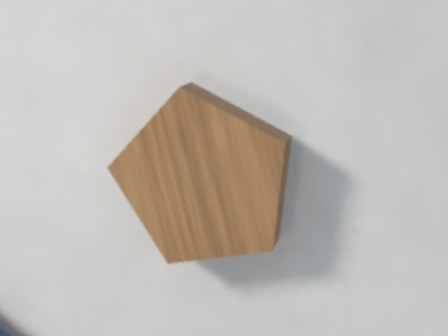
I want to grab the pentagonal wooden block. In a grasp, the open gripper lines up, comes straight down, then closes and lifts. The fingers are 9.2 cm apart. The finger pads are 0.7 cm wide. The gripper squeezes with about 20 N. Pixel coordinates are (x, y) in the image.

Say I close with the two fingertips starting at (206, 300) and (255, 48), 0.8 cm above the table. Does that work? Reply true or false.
true
